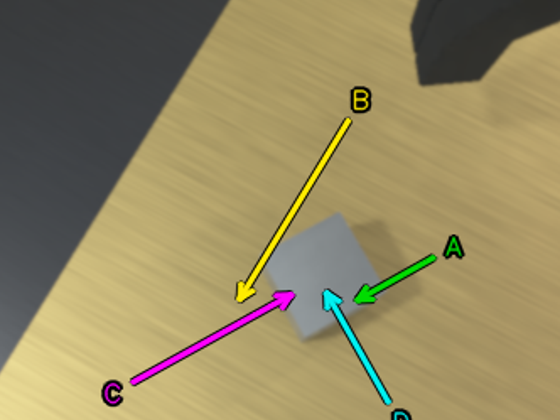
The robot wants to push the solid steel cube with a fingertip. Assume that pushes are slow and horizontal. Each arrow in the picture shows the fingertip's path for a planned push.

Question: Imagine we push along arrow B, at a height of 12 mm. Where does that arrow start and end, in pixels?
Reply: From (348, 120) to (239, 298)

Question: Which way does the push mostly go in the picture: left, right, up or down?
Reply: down

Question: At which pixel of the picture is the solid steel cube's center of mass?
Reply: (319, 279)

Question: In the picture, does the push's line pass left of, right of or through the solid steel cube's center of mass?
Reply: Left of it

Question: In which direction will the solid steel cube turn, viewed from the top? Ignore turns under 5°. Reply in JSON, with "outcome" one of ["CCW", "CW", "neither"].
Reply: {"outcome": "CCW"}
